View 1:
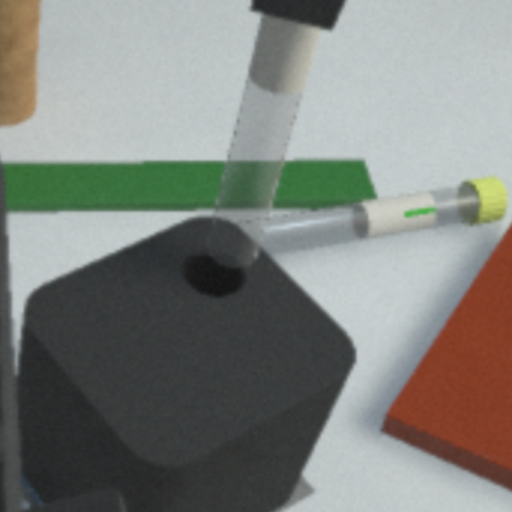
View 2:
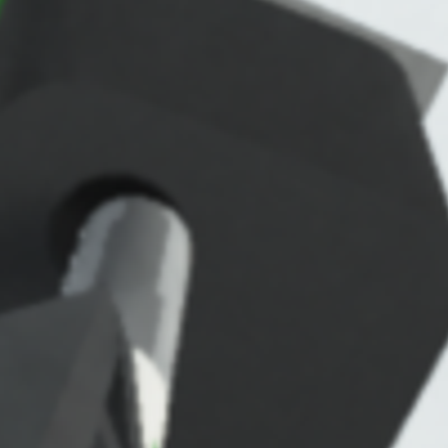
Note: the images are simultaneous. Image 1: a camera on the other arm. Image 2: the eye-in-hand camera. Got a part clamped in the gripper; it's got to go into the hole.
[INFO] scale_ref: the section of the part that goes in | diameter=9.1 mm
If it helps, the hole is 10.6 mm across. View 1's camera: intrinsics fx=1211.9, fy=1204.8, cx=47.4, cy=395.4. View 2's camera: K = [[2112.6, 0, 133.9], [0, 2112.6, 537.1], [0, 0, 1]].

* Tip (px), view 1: (231, 252)
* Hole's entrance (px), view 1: (213, 272)
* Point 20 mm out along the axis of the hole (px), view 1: (236, 193)
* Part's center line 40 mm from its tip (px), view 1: (283, 51)
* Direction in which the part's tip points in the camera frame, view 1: [-0.10, 0.70, 0.71]
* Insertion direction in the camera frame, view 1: [-0.09, 0.59, 0.80]
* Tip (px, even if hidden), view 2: (135, 248)
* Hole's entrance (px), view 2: (116, 237)
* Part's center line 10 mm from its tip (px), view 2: (126, 286)
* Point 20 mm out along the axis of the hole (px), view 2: (114, 344)
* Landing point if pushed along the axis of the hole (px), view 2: (135, 222)
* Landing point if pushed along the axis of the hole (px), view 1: (224, 272)

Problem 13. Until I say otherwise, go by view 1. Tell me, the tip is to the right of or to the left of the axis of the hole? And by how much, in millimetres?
Right, 2 mm

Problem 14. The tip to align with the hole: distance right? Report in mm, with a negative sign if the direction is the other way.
-2

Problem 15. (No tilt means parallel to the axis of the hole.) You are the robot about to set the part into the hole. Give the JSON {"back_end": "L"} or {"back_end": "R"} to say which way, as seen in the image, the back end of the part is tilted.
{"back_end": "L"}

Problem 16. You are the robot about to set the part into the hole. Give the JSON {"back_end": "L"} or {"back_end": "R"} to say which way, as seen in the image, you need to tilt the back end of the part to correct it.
{"back_end": "R"}

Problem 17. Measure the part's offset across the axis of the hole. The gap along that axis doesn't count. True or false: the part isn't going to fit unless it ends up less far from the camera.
True

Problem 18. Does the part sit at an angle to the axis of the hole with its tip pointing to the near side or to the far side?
Near side

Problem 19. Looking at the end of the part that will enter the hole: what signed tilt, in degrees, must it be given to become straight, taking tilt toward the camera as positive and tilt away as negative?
-8°
